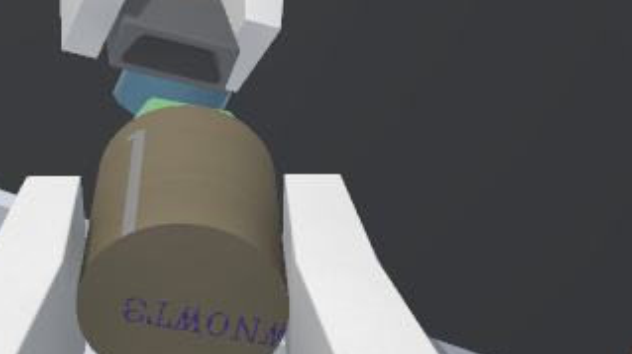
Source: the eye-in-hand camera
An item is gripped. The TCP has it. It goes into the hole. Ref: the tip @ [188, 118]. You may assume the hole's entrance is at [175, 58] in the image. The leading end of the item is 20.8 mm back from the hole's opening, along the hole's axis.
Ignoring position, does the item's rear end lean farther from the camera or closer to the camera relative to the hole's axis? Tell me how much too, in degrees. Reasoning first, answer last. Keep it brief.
Tip at [188, 118]
30 mm back along its center line: [185, 227]
If it were straight, that would be at [218, 235]
The difference has a component of 13.8 px closer to the camera
At about 5.91 px/mm, that's 13.8 / 5.91 = 2.3 mm
Its rear end leans asin(2.3 / 30) = 4° that way, so its tip points farther from the camera
So: 4° closer

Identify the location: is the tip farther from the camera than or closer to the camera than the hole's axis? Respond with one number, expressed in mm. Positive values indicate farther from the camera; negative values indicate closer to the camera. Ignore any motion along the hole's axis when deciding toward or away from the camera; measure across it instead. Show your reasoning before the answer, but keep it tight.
Tip at [188, 118], hole at [175, 58]
Gap along the axis ≈ 20.8 mm
Pushed straight in, it lands at [173, 57]
Its miss has a component of 1.1 px closer to the camera
Scale that way ≈ 4.96 px/mm
Offset = 1.1 / 4.96 = 0.2 mm
So: -0.2

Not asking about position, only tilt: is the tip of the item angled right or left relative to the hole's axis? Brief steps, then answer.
Tip at [188, 118]
30 mm back along its center line: [185, 227]
If it were straight, that would be at [218, 235]
The difference has a component of 29.9 px left
At about 7.52 px/mm, that's 29.9 / 7.52 = 4.0 mm
Its rear end leans asin(4.0 / 30) = 8° that way, so its tip points right
So: Right

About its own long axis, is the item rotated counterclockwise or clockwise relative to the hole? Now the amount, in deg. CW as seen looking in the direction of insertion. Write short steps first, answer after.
Across its tip, its midline runs from [137, 109] to [239, 128]
Matched to the hole, that would run from [138, 103] to [237, 134]
So it's rolled about 7° counterclockwise
So: 7° counterclockwise
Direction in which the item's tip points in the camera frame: [0.04, -0.47, 0.88]
